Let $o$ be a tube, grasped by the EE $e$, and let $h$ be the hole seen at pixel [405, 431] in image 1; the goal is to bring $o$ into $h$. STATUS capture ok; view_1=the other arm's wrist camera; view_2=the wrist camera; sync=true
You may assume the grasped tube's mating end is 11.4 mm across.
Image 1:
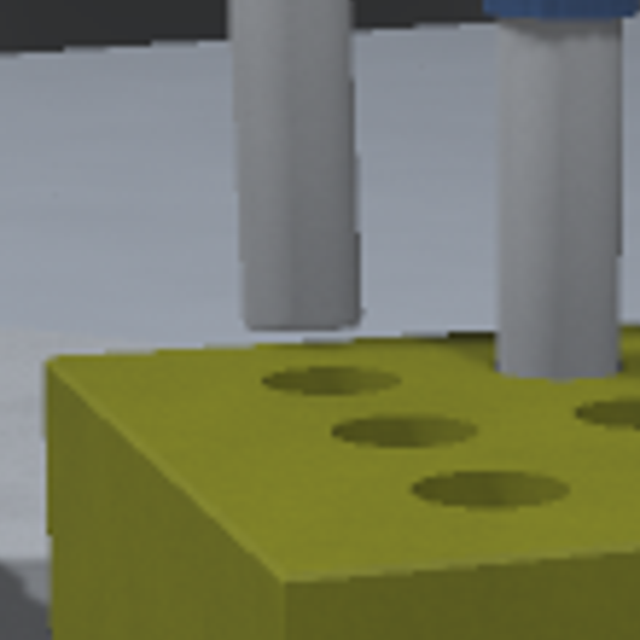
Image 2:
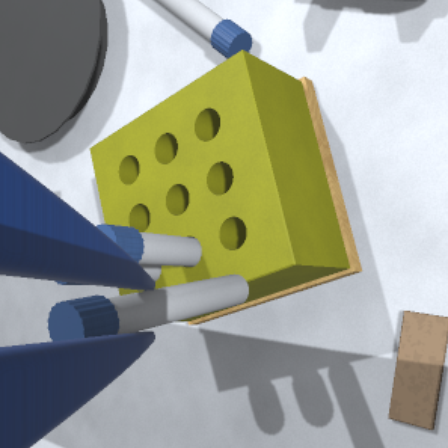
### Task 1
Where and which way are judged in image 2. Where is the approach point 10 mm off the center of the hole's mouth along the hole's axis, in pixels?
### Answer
(203, 174)

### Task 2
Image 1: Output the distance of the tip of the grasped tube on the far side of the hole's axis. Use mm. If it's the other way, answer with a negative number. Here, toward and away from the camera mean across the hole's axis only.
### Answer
41.3

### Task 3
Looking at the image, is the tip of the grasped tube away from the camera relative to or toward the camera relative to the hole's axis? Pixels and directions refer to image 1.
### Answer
away

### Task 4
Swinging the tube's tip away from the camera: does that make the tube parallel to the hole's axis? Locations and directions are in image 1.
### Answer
yes

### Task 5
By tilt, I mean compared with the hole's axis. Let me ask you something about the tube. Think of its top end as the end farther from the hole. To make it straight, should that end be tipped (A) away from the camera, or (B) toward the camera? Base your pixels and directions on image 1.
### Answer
B

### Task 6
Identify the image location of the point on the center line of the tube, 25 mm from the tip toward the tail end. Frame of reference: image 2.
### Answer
(196, 298)

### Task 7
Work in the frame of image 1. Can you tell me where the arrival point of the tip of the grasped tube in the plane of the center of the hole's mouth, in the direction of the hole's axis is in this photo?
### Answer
(303, 337)

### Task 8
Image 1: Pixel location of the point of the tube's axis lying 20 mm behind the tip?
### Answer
(294, 119)

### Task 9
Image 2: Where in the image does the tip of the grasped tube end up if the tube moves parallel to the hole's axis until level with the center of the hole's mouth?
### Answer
(238, 289)

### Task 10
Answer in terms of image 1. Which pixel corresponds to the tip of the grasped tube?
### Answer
(303, 329)

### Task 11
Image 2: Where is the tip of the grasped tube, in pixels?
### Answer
(237, 289)

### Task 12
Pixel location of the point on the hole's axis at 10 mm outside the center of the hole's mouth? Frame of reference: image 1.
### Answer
(404, 313)

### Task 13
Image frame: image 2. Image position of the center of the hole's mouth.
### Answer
(219, 178)

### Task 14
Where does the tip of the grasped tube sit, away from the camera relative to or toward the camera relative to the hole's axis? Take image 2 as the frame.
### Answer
toward
